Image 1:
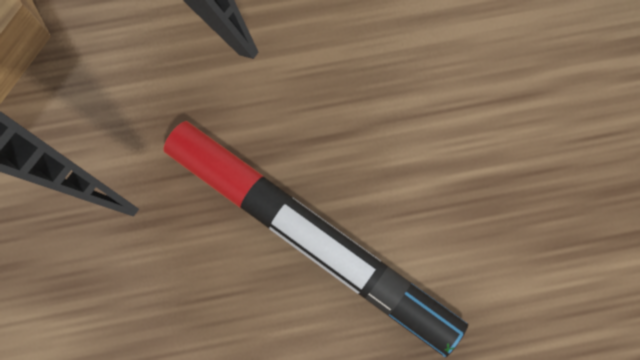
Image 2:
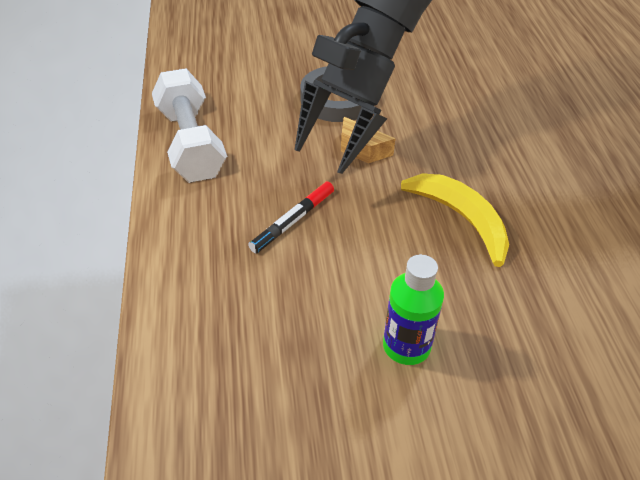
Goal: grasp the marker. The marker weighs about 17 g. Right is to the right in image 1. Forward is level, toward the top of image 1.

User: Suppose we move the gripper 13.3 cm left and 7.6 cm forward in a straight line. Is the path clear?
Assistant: Yes
